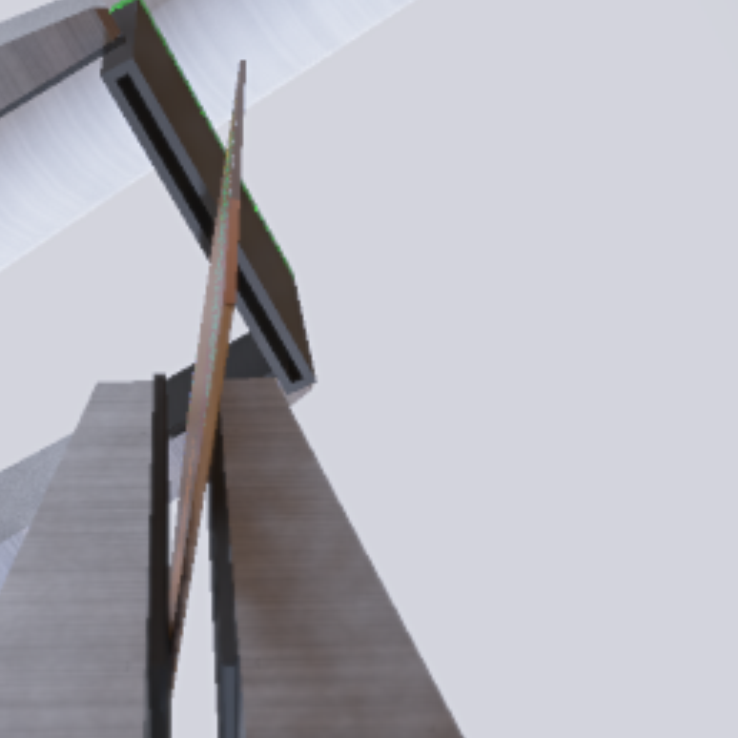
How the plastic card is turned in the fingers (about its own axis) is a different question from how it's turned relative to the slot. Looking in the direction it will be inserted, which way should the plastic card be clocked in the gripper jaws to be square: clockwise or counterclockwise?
Counterclockwise

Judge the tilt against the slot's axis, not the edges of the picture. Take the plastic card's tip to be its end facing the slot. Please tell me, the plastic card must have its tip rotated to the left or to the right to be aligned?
To the left.

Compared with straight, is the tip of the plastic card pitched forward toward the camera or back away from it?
The tip is pitched back away from the camera.

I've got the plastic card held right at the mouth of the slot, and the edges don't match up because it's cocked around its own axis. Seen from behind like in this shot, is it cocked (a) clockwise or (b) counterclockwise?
a

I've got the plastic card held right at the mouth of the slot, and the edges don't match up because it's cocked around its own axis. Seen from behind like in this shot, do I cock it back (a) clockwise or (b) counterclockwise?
b
